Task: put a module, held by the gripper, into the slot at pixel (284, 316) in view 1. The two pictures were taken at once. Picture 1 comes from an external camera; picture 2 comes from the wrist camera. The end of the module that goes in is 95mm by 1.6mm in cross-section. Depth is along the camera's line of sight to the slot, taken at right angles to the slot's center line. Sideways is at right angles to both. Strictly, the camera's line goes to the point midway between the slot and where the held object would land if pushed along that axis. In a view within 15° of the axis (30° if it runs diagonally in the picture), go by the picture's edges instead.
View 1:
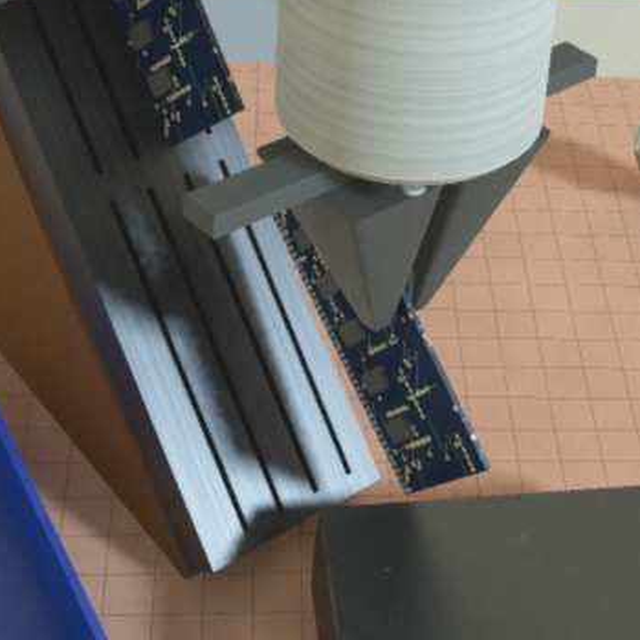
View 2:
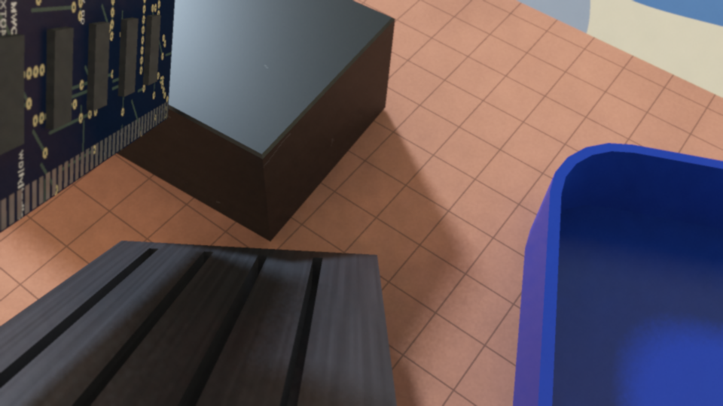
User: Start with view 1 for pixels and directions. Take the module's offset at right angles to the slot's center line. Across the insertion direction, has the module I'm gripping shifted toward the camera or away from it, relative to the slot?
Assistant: It has shifted away from the camera.
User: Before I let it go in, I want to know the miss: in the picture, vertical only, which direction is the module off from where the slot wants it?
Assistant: Down
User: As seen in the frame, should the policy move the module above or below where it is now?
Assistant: Above
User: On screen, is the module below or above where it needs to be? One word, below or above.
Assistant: below
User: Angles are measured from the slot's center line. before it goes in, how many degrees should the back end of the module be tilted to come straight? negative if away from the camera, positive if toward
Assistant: -6°
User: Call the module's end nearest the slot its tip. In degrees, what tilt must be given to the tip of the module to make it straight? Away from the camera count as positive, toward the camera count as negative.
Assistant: -6°
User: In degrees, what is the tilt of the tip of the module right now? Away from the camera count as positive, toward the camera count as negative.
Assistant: +6°
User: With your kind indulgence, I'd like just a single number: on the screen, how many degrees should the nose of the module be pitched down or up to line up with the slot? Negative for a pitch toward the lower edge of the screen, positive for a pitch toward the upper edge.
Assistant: +6°
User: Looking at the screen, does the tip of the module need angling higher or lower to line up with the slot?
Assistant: Higher
